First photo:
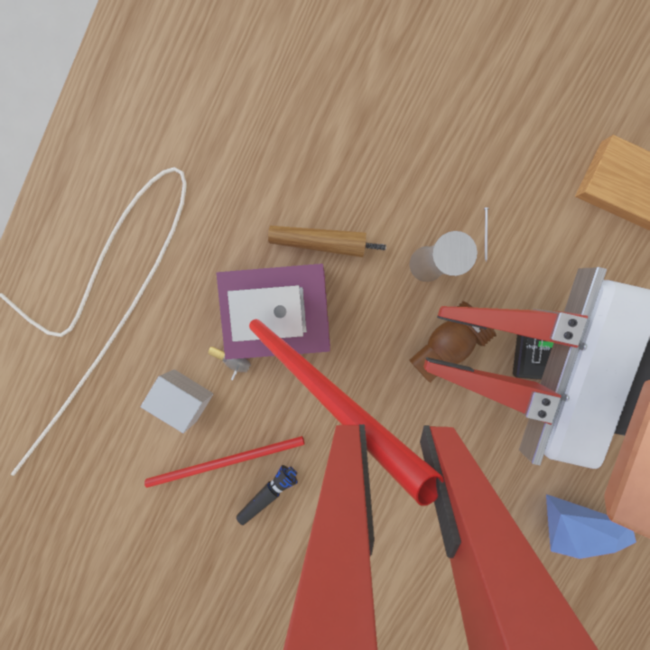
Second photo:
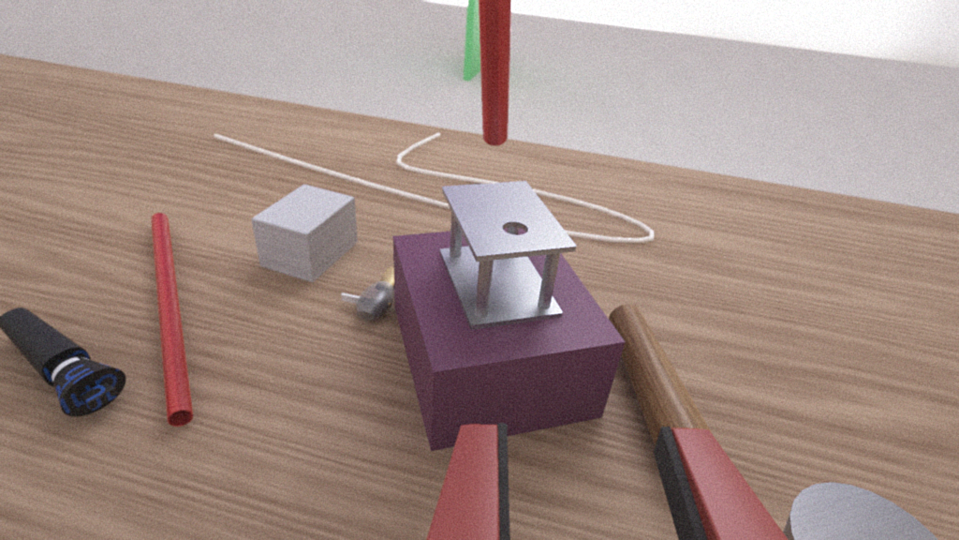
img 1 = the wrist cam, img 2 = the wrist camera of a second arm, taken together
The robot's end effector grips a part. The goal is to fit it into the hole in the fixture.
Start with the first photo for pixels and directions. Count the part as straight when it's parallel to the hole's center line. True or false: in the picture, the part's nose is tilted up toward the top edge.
True
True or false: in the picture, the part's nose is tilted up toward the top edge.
True
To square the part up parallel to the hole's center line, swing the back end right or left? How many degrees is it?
27° left
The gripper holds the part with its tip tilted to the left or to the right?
The tip is tilted to the left.
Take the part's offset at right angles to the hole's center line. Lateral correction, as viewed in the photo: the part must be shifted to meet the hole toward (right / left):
Right
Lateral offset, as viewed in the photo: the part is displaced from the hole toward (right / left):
Left
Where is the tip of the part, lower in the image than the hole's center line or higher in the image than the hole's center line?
lower
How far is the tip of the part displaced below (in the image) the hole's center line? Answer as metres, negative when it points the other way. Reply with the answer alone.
0.0077
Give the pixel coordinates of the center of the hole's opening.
[280, 311]
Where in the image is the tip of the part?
[255, 325]
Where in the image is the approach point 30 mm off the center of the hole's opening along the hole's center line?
[272, 313]
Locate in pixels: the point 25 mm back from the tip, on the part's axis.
[267, 336]
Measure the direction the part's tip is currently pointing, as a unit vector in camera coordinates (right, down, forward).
[-0.45, -0.25, 0.86]
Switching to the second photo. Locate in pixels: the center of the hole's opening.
[515, 228]
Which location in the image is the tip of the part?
[495, 135]
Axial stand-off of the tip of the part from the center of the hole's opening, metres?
0.0306 m
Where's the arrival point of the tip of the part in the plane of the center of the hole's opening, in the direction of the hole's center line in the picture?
[488, 214]
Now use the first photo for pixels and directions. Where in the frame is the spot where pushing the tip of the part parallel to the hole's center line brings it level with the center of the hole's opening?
[265, 322]
